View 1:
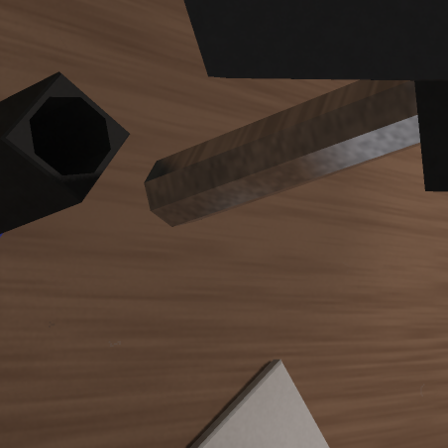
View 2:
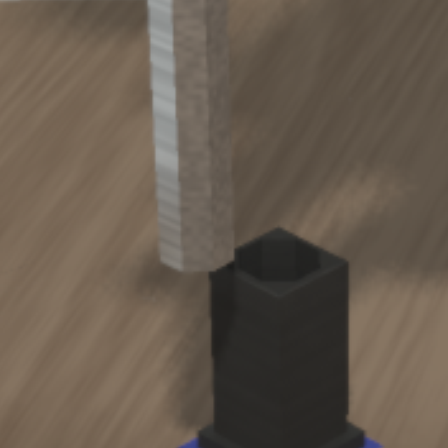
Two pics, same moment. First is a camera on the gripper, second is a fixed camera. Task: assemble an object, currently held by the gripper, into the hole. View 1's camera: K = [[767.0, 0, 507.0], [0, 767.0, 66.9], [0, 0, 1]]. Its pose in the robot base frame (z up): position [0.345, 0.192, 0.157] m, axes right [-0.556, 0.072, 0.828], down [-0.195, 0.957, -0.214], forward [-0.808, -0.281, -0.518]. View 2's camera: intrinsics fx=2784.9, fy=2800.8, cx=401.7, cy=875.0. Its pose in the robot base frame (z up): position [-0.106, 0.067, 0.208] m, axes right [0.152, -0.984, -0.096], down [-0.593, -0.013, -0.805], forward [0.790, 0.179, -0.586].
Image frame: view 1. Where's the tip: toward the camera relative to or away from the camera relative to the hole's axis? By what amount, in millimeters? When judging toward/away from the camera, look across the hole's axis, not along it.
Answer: Away, 7 mm
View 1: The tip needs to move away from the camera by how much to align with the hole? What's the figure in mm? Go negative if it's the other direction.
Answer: -7
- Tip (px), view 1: (175,191)
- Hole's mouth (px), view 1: (71,135)
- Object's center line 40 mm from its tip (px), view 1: (367,120)
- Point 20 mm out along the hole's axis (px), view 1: (157,96)
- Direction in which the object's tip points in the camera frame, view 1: [-0.86, 0.32, 0.41]
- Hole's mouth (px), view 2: (278,259)
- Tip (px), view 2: (196,252)
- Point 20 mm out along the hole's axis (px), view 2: (277,139)
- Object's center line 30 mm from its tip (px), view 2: (189,62)
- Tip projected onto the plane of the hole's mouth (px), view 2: (198,297)
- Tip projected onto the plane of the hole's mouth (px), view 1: (145,202)
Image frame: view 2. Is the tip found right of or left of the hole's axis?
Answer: Left
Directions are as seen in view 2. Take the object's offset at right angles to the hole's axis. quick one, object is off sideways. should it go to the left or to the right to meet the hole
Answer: to the right
